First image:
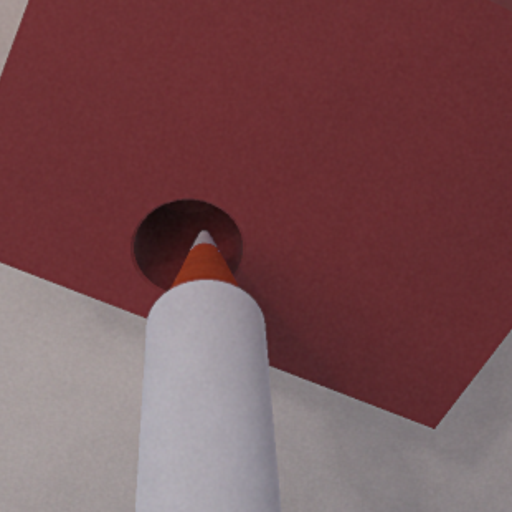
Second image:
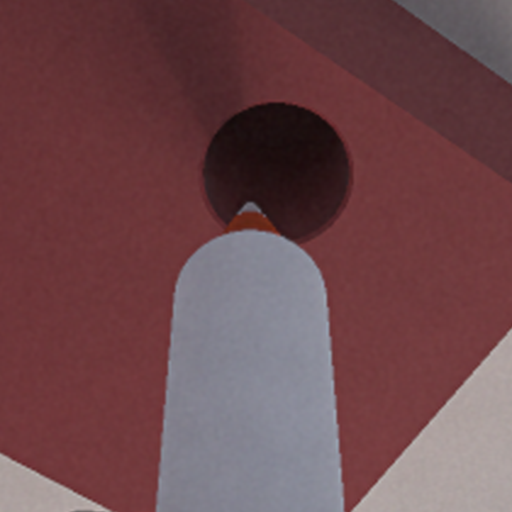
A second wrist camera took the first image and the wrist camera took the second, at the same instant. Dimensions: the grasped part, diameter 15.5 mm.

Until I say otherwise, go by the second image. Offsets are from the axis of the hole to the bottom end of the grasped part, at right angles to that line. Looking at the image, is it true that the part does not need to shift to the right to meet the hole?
No

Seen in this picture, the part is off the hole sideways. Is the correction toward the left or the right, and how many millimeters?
Toward the right, 2.9 mm

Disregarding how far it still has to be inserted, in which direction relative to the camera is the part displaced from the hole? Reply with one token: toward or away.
away

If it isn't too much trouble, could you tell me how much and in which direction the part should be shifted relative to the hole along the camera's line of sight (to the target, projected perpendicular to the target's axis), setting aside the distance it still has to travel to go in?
3.1 mm toward the camera

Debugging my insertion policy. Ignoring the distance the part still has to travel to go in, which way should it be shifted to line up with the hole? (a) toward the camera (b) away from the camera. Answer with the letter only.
a

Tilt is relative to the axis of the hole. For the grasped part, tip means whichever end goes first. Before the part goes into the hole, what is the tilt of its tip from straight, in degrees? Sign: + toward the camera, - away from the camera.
-2°

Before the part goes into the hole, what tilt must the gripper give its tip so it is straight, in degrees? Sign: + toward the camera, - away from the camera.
+2°
